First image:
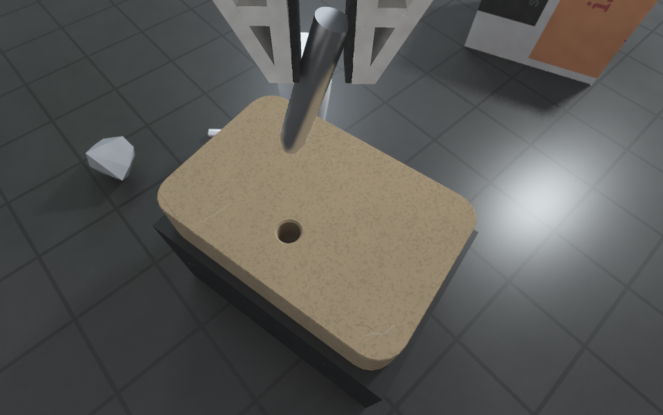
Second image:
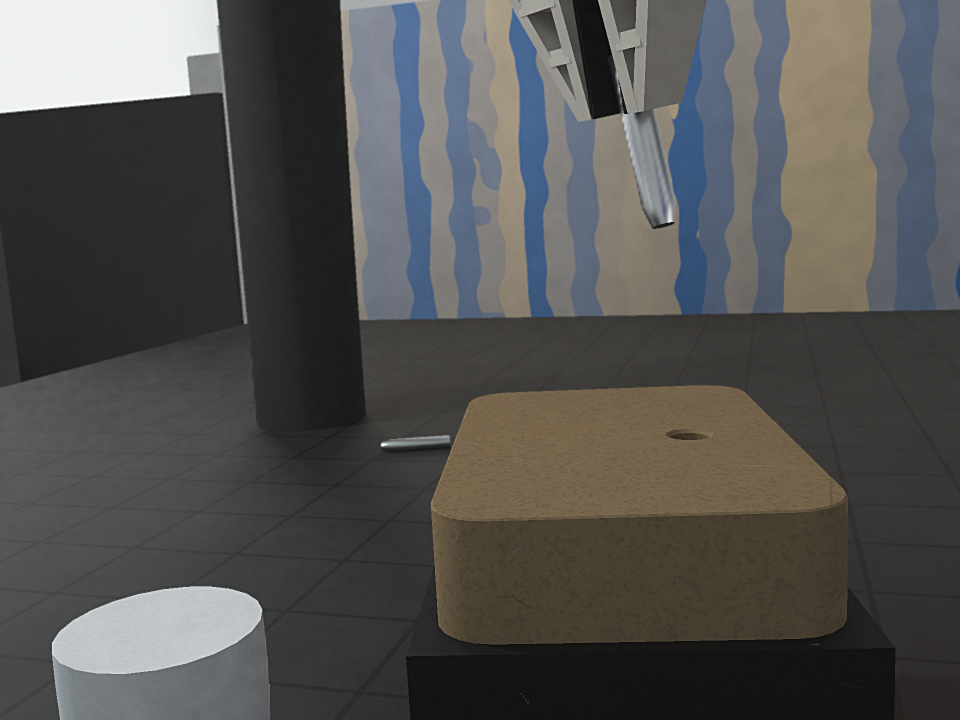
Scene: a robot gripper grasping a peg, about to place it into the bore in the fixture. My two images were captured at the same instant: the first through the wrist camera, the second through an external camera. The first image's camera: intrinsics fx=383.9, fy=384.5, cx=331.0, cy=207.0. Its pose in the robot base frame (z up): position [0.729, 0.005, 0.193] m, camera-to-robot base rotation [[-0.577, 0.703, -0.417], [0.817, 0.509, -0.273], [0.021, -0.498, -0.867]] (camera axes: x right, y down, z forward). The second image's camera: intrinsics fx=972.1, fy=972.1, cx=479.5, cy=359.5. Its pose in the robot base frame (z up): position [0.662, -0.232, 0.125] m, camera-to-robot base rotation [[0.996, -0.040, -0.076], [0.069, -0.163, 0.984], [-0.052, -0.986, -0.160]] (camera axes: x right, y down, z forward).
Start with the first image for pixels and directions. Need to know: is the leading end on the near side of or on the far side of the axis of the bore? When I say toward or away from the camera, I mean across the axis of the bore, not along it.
far side
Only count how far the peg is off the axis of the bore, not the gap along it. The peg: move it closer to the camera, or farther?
Closer
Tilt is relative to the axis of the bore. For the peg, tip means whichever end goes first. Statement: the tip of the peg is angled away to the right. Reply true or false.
false
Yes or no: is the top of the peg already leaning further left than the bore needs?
no
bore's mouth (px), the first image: [288, 231]
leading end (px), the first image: [290, 146]
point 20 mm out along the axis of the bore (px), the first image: [283, 201]
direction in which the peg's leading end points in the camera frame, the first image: [-0.30, 0.49, 0.82]
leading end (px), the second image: [663, 225]
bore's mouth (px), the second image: [689, 434]
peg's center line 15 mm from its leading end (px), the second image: [646, 152]
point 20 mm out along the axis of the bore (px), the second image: [687, 336]
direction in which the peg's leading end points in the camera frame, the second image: [0.21, 0.98, -0.08]
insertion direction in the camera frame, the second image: [0.05, 0.99, 0.16]
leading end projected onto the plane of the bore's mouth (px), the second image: [668, 433]
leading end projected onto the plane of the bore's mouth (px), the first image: [299, 224]
